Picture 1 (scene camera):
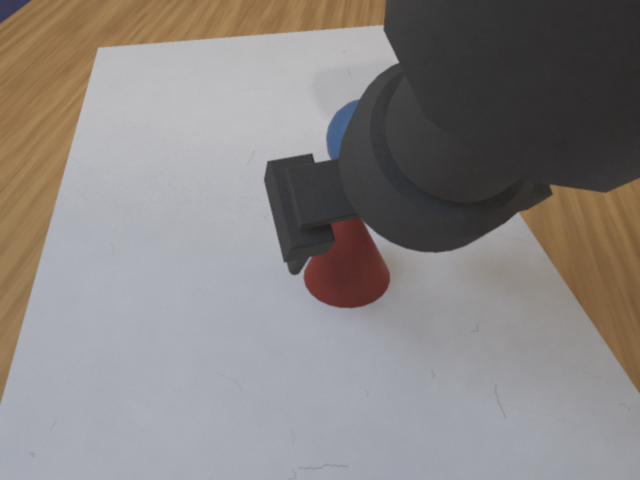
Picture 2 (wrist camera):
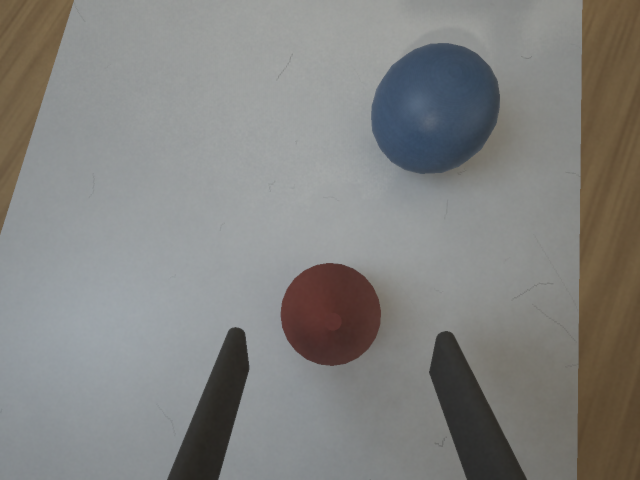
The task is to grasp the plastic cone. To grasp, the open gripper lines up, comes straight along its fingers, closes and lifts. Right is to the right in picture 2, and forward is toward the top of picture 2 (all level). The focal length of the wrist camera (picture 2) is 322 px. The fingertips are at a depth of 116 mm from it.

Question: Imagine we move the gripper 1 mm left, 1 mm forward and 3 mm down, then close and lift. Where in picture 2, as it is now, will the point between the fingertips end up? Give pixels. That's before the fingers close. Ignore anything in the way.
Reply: (335, 348)

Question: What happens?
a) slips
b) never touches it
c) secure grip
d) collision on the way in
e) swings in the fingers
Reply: a
